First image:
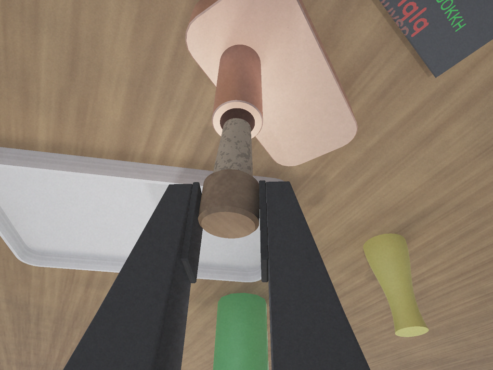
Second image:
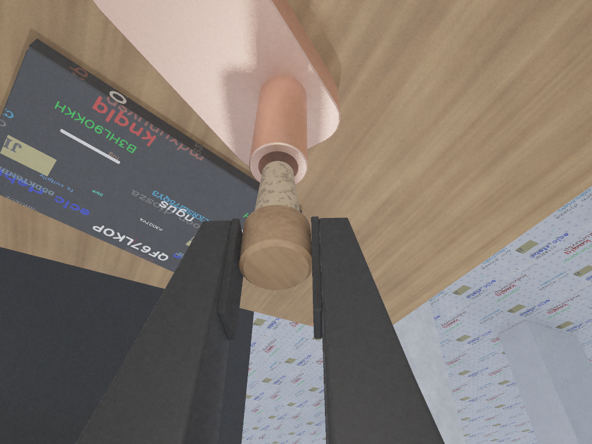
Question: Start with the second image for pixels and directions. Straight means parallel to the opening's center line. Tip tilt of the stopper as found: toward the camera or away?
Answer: As found, the tip is tilted 6° away from the camera.

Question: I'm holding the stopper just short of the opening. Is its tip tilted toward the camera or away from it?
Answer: Away from the camera.

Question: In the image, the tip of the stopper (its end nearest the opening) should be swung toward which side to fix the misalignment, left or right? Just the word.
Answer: right

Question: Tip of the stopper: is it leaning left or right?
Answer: Left.
